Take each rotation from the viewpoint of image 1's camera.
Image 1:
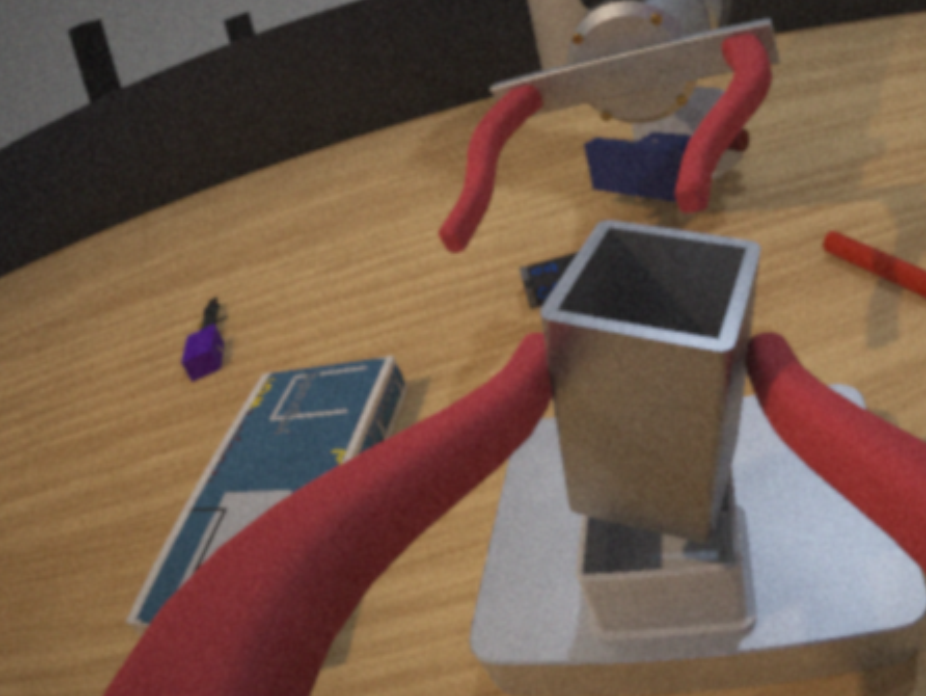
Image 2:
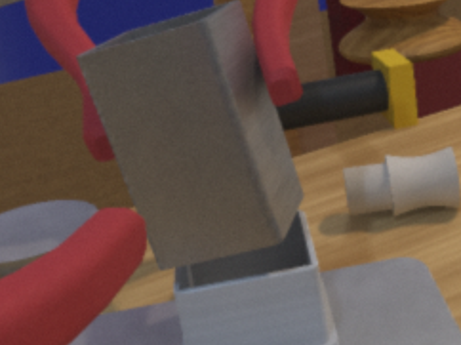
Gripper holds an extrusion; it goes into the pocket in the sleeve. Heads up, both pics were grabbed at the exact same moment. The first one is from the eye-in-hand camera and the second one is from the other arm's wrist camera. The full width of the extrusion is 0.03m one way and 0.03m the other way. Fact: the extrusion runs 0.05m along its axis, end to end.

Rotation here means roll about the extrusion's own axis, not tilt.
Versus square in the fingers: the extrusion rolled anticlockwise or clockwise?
clockwise
